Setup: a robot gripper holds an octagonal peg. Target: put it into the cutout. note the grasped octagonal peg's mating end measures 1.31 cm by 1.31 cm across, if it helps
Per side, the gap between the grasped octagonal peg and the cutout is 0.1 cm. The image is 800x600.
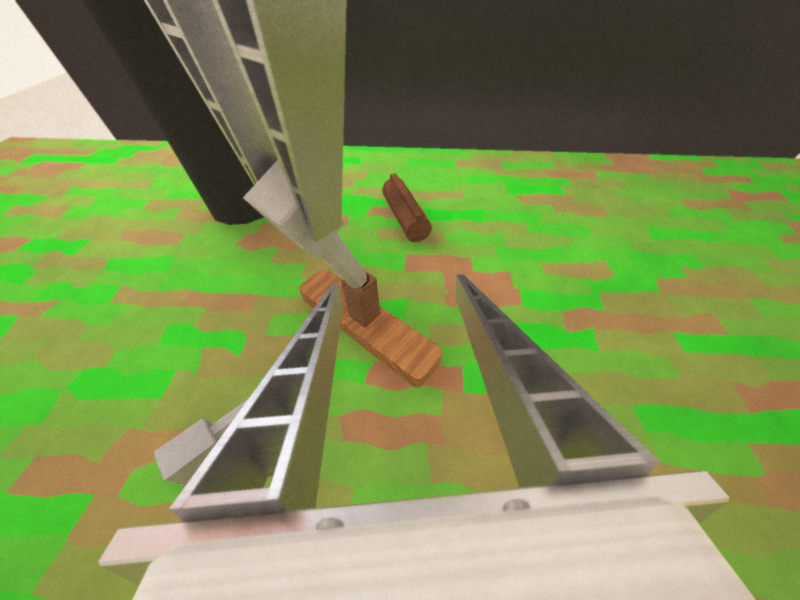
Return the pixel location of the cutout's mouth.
(358, 279)
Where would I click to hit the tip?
(356, 278)
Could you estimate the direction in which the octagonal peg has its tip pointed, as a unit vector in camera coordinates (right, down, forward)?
[0.12, 0.24, 0.96]
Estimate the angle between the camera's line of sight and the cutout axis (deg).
43°
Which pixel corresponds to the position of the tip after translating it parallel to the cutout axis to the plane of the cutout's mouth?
(358, 288)
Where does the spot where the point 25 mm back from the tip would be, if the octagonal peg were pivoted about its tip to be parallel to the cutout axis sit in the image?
(351, 249)
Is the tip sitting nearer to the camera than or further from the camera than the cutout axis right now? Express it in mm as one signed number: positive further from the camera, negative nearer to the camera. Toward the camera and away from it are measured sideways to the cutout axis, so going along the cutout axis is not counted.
-8.2
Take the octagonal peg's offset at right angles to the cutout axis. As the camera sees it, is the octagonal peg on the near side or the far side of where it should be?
the near side
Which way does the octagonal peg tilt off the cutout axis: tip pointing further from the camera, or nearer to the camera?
Further
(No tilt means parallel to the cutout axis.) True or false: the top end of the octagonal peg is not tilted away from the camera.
True
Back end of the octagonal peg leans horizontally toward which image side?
Left
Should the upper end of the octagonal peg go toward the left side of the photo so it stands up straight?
No
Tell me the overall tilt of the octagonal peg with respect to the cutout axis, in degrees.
25°
